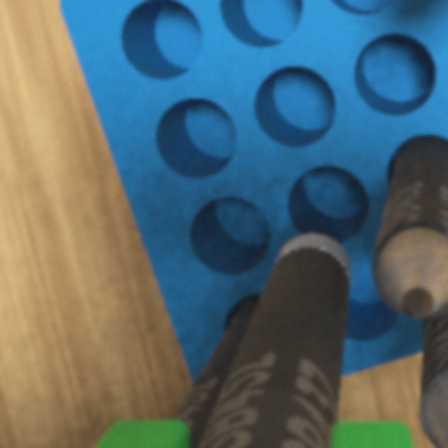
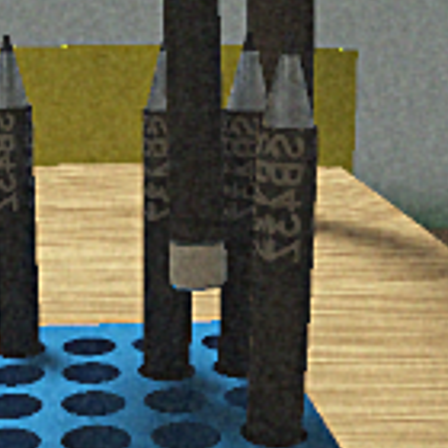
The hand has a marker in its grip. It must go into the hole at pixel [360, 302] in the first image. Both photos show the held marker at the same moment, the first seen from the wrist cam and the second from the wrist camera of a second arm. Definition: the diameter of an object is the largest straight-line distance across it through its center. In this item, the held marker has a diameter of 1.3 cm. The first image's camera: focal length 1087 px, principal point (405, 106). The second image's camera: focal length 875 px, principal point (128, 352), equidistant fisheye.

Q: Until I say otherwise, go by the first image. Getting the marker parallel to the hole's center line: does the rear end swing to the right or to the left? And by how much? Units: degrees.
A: left, 2.7°
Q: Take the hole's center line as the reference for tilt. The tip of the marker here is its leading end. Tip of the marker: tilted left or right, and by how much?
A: Left by 2.7°
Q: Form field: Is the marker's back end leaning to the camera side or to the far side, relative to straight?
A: The back end leans 3.4° to the camera side.
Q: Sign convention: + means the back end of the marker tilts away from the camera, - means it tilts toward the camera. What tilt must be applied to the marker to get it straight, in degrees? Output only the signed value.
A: +3.4
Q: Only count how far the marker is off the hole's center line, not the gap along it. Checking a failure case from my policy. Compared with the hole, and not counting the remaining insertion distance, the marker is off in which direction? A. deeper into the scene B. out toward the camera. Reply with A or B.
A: B
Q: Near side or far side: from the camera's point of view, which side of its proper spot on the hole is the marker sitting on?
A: Near side
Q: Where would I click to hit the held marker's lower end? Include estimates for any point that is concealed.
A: (313, 270)
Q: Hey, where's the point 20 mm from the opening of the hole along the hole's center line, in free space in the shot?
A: (352, 335)
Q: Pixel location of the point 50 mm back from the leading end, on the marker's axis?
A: (290, 361)
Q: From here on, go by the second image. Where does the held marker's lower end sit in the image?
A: (197, 285)
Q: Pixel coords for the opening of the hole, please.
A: (256, 397)
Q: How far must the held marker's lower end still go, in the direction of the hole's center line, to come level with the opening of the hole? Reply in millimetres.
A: 29.9 mm
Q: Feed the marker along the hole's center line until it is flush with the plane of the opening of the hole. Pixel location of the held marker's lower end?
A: (195, 401)
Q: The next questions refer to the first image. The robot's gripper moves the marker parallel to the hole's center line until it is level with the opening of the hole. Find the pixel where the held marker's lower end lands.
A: (331, 230)
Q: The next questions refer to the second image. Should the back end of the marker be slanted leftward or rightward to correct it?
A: It should be slanted rightward.
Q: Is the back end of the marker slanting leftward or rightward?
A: It slants leftward.
